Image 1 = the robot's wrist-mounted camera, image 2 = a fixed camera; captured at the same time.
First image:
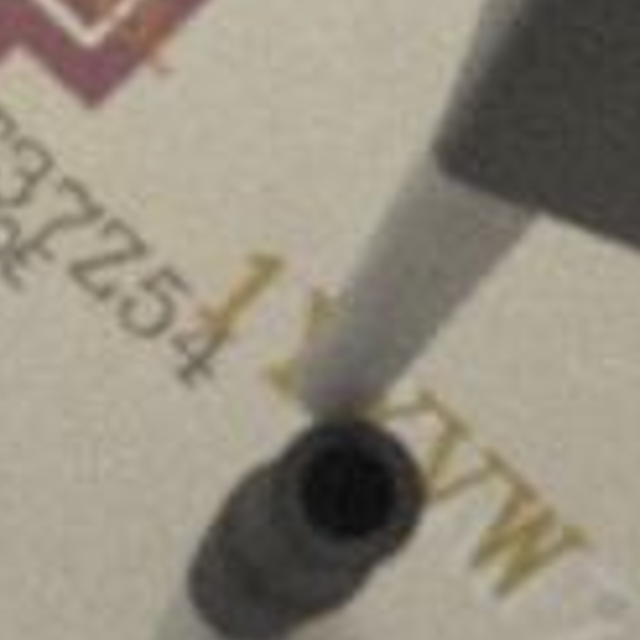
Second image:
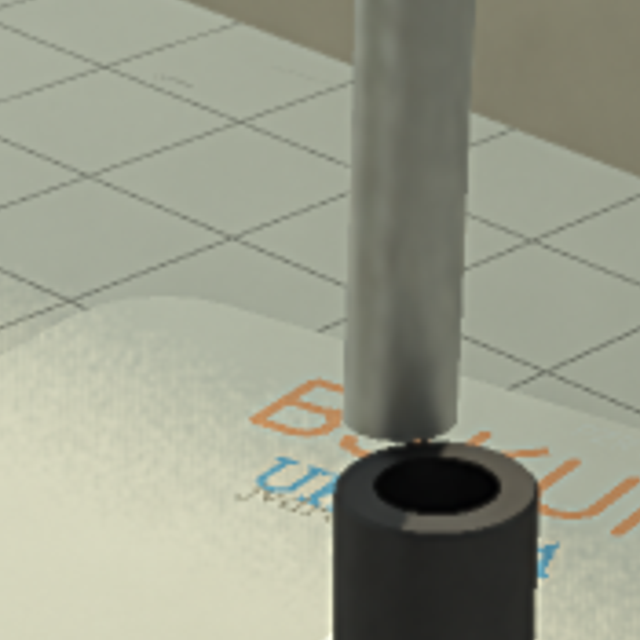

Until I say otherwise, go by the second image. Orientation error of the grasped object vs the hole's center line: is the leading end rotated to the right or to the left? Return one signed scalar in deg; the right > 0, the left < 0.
-1.0
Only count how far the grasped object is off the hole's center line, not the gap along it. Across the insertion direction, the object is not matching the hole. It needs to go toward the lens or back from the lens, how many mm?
Toward the lens, 11 mm.
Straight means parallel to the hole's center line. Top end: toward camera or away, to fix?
toward
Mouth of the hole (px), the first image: [347, 493]
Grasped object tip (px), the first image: [337, 382]
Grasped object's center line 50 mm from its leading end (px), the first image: [440, 238]
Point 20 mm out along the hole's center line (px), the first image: [378, 466]
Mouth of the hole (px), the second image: [437, 485]
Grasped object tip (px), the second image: [399, 417]
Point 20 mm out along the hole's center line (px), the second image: [443, 251]
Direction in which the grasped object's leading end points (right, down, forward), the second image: [-0.10, 0.92, 0.37]
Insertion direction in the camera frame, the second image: [-0.09, 0.91, 0.41]
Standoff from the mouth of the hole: 0 mm
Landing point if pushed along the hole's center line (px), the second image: [399, 421]
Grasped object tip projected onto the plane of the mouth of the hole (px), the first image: [336, 383]
